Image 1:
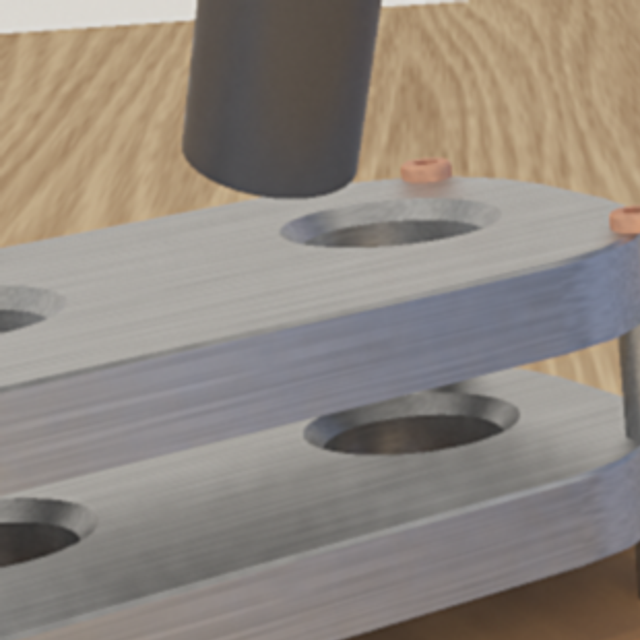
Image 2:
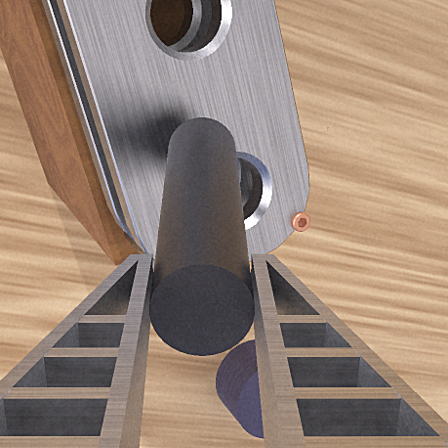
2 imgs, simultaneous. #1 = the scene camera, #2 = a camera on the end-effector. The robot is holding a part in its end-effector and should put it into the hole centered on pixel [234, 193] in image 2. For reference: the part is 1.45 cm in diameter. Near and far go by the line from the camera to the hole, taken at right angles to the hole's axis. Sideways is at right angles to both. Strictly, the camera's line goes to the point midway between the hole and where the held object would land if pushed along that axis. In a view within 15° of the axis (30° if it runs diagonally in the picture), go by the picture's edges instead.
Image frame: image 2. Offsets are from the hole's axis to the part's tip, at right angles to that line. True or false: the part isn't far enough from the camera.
True

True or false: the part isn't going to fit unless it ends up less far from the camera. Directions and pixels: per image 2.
False

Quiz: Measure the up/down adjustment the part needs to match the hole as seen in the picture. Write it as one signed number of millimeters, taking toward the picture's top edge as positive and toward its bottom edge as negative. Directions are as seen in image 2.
-5.0 mm

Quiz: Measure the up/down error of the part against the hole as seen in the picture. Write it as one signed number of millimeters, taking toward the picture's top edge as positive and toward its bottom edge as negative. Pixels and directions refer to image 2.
+5.0 mm

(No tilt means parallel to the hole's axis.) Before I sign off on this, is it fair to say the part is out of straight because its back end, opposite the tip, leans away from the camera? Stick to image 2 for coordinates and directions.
No

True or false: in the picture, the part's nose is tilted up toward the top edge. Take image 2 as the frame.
True

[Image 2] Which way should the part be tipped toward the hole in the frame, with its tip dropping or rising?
dropping

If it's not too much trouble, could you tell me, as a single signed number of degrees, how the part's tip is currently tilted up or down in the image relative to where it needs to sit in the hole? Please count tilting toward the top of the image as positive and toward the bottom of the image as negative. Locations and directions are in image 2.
+17.1°
